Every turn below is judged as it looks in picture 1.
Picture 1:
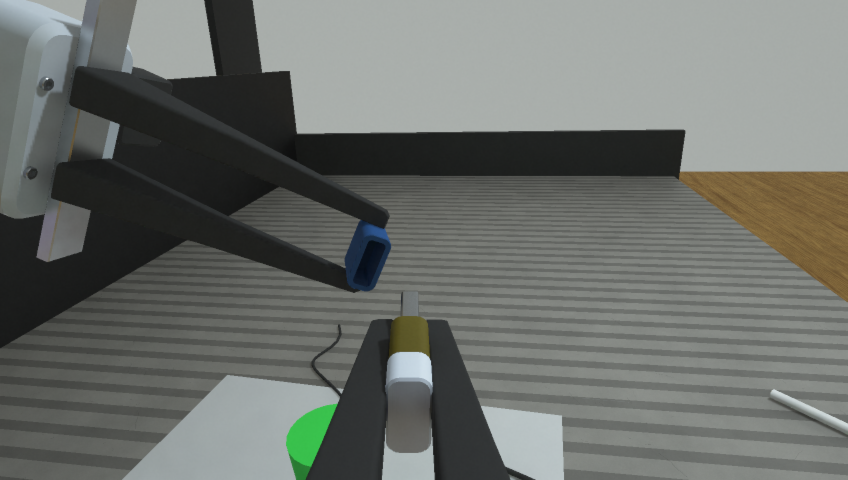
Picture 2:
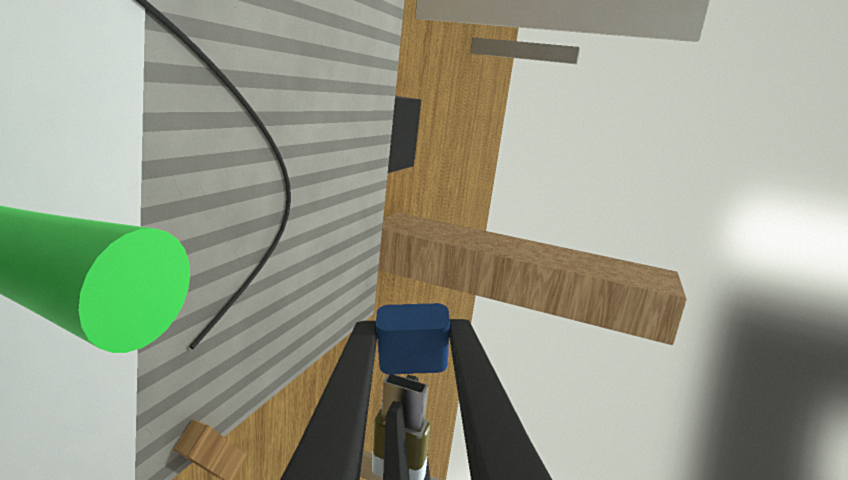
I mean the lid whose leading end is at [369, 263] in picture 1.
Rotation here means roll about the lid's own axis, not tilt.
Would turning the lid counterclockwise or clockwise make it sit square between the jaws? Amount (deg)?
counterclockwise, 1.2°
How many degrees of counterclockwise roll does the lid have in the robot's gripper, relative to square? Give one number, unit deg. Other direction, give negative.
-1.2
